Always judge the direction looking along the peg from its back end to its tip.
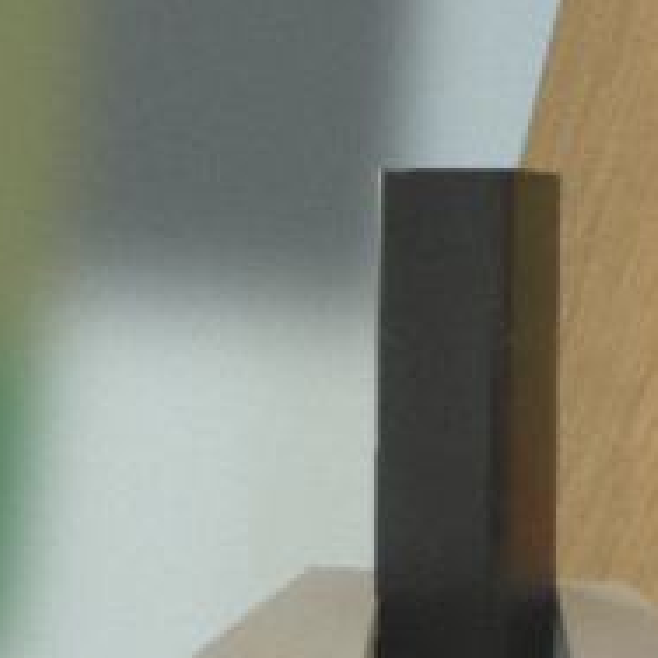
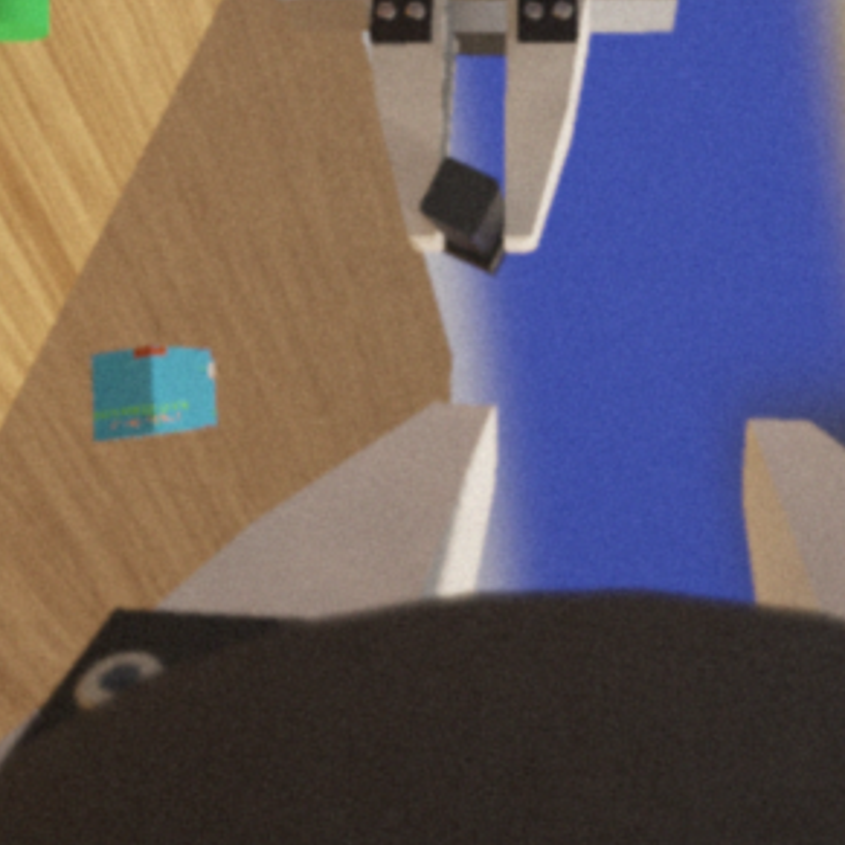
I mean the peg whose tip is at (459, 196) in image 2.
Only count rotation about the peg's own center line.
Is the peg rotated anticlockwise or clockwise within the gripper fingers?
anticlockwise
